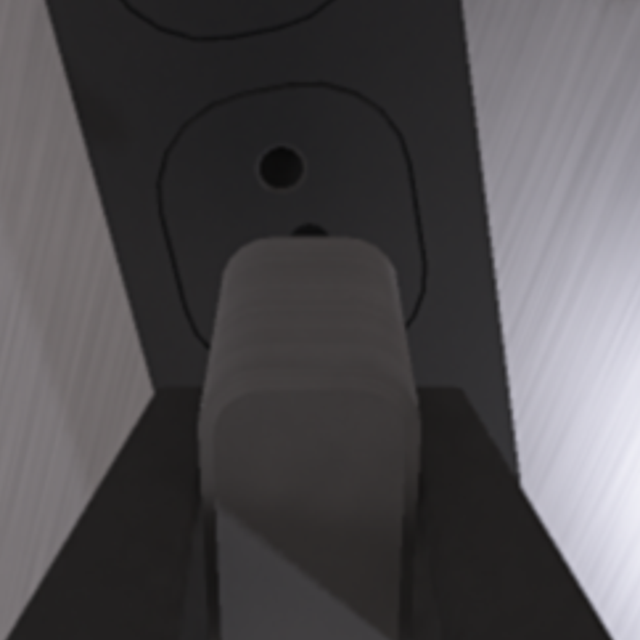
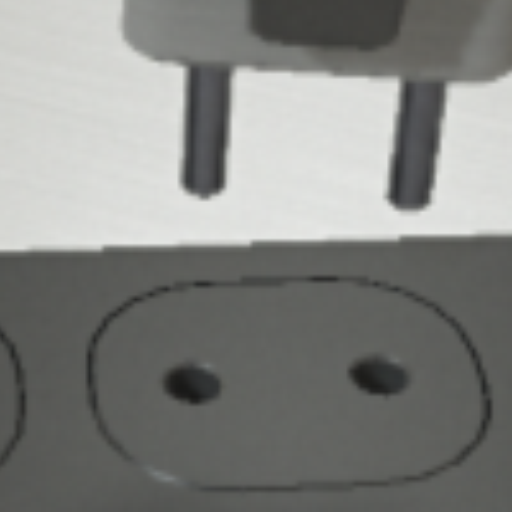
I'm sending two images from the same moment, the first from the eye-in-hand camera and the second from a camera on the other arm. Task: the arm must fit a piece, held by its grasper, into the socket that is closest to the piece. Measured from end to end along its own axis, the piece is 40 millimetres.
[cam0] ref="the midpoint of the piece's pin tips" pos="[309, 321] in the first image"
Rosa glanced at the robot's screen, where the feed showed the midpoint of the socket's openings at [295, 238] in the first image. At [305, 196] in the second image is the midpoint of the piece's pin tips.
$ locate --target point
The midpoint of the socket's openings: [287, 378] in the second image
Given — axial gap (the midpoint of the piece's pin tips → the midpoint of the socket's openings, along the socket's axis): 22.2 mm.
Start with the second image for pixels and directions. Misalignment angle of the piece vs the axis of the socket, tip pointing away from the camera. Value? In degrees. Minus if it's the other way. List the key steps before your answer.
Tip at [305, 196]
10 mm back along its center line: [314, 99]
If it were straight, that would be at [315, 103]
The difference has a component of 4.9 px further from the camera
At about 6.17 px/mm, that's 4.9 / 6.17 = 0.8 mm
Its back end leans asin(0.8 / 10) = 5° that way, so its tip points nearer to the camera
So: -5

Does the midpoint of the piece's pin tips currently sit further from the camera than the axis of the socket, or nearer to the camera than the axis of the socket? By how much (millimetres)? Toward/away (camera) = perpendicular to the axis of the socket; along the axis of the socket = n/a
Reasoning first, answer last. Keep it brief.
The second image: tip at [305, 196], socket at [287, 378]
The first image: tip at [309, 321], socket at [295, 238]
Let g be the gap along the axis, d the offset away from the second image's camera, and s the offset to the right in the second image
s ≈ -0.2 mm
In the second image it looks 16.9 mm out along the axis: 0.76 g + 0.65 d = 16.9
In the first image it looks 0.0 mm across the axis (right is positive): -0.98 d + 0.19 s = 0.0
Solving: g = 22.3 mm, d = 0.0 mm
So: 0.0 mm

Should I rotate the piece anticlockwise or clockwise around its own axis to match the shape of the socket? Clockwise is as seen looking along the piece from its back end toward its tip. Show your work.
Across its tip, its midline runs from [180, 187] to [430, 204]
Matched to the socket, that would run from [180, 199] to [427, 193]
So it's rolled about 10° clockwise
So: anticlockwise

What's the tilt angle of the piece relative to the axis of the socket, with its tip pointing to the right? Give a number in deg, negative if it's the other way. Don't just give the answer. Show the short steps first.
Tip at [305, 196]
10 mm back along its center line: [314, 99]
If it were straight, that would be at [315, 103]
The difference has a component of 1.0 px to the left
At about 11.24 px/mm, that's 1.0 / 11.24 = 0.1 mm
Its back end leans asin(0.1 / 10) = 1° that way, so its tip points to the right
So: +1
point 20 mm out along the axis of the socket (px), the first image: [307, 310]
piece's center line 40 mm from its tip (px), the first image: [309, 580]
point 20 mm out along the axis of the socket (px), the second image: [305, 215]
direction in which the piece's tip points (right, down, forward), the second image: [-0.04, 0.77, 0.64]
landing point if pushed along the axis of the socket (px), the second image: [285, 378]
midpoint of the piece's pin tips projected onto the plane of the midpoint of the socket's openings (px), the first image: [295, 239]
